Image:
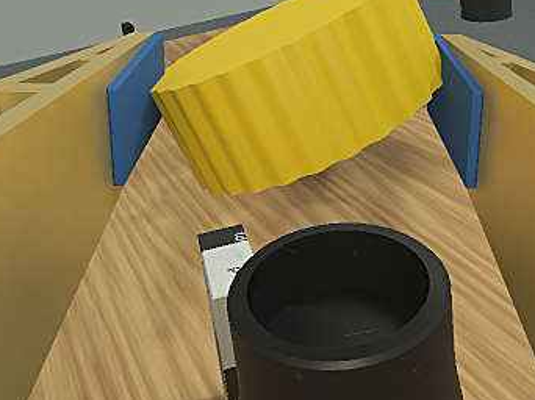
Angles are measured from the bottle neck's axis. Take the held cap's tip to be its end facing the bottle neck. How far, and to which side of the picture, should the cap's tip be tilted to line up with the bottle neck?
19° to the left
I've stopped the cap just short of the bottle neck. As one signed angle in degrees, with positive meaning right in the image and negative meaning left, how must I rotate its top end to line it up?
19°
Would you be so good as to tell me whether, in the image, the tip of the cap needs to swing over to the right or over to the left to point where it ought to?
It needs to swing 19° over to the left.
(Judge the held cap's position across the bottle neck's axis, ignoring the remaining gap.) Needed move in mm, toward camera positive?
4.4 mm
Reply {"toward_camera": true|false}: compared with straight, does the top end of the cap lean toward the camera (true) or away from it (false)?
{"toward_camera": false}
